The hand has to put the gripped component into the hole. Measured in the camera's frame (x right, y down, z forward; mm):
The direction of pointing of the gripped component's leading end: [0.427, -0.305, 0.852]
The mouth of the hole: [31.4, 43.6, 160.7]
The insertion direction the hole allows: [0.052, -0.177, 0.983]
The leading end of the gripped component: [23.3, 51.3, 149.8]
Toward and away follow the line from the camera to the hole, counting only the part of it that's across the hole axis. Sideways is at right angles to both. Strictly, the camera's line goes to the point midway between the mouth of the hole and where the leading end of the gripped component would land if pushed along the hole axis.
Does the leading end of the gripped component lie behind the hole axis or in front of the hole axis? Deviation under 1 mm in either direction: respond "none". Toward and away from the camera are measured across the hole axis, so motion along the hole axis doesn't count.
behind
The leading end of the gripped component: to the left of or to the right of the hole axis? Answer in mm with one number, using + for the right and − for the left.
-8.6
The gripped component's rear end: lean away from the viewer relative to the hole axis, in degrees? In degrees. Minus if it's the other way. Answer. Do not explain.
3
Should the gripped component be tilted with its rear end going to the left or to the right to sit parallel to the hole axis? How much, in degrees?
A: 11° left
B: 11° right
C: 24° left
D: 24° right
D
